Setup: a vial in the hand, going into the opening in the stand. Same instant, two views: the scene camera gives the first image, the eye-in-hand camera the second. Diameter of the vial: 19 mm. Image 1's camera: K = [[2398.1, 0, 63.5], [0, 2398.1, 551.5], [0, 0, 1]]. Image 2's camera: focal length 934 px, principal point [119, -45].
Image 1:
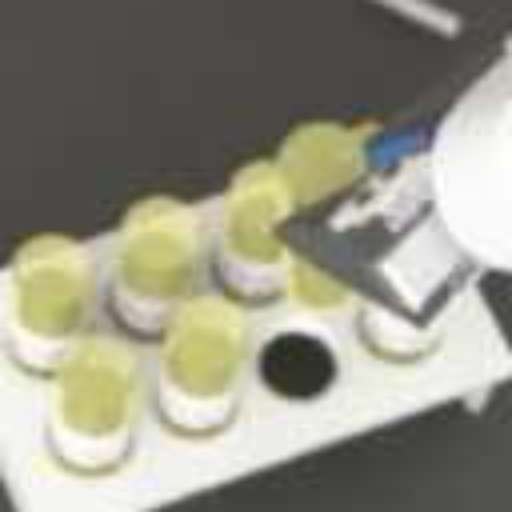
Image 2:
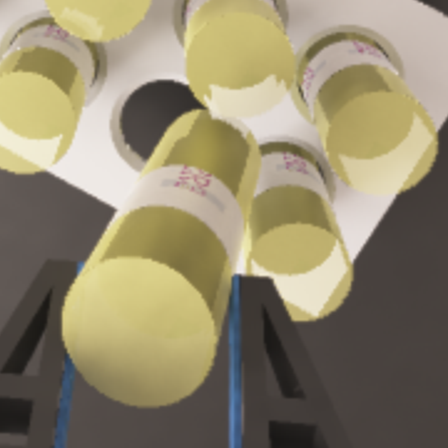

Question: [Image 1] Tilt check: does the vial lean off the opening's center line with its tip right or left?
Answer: Right

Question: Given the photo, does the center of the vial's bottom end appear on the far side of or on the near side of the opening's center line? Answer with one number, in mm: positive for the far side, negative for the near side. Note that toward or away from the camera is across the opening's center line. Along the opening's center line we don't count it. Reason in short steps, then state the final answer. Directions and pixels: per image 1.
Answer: Image 1: tip at [322, 280], opening at [298, 360]
Image 2: tip at [210, 156], opening at [165, 126]
Let g be the gap along the axis, d the offset away from image 1's camera, and s the offset to the right in image 1
s ≈ 0.0 mm
In image 1 it looks 20.2 mm out along the axis: 0.45 g + 0.89 d = 20.2
In image 2 it looks 4.9 mm out along the axis: 0.35 g - 0.4 d + 0.85 s = 4.9
Solving: g = 25.3 mm, d = 9.9 mm
So: 9.9

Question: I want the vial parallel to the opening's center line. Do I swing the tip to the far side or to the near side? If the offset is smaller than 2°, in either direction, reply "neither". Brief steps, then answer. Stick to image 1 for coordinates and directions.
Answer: Tip at [322, 280]
50 mm back along its center line: [321, 194]
If it were straight, that would be at [353, 175]
The difference has a component of 25.1 px to the near side
At about 3.94 px/mm, that's 25.1 / 3.94 = 6.4 mm
Its tail end leans asin(6.4 / 50) = 7° that way, so its tip points to the far side
So: Near side

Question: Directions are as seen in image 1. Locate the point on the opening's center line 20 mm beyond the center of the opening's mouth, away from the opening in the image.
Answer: [309, 325]

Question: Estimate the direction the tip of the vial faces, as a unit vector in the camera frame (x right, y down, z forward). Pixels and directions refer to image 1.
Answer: [0.11, 0.27, 0.96]

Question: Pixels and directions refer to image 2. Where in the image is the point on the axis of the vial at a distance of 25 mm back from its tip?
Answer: [190, 206]

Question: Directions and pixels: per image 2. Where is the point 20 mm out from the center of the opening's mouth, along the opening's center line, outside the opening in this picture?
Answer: [163, 162]

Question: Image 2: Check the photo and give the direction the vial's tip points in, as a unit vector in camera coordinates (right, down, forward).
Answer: [0.23, -0.11, 0.97]

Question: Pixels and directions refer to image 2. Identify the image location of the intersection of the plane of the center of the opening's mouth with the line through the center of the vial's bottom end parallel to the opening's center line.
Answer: [207, 111]

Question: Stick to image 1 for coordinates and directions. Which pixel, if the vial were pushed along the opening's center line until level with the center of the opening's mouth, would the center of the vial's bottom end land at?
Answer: [308, 327]

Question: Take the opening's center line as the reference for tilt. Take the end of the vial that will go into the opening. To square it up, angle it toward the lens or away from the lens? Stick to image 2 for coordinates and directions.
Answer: Toward the lens

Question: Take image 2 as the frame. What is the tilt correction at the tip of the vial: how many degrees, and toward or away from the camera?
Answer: 3° toward the camera

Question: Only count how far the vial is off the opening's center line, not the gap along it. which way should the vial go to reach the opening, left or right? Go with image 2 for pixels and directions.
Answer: left

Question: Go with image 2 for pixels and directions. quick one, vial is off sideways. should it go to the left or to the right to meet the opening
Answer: to the left
